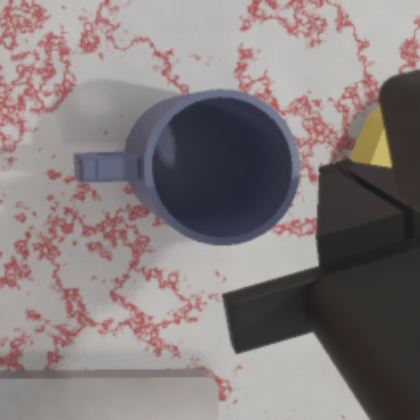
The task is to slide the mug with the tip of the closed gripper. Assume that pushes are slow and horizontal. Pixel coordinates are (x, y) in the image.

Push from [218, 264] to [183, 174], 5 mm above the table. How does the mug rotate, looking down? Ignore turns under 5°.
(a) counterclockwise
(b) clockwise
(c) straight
c
